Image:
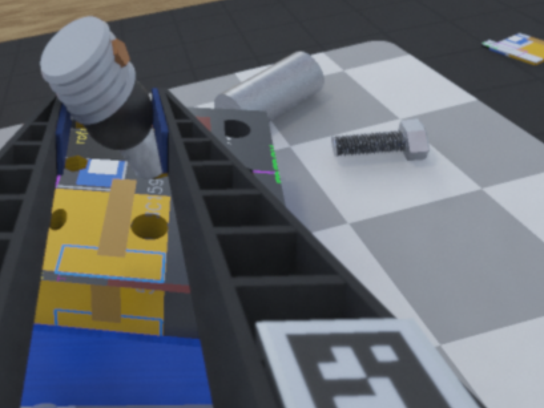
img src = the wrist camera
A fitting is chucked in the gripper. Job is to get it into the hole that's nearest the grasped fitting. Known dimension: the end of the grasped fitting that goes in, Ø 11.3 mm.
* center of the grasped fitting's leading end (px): (152,164)
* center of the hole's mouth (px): (149,226)
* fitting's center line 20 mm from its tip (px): (121,117)
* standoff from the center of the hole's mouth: 31 mm
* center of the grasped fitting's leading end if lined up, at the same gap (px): (150,145)
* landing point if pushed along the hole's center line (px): (151,247)

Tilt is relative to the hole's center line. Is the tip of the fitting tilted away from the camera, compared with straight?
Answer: Yes

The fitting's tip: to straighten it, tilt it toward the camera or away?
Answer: Toward, by 10.8°.

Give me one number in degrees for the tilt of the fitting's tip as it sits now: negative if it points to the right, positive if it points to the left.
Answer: -26.1°

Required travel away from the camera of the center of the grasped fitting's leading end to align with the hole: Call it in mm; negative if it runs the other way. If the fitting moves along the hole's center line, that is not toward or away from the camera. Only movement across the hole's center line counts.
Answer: 9

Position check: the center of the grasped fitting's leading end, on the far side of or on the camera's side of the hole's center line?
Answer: camera's side
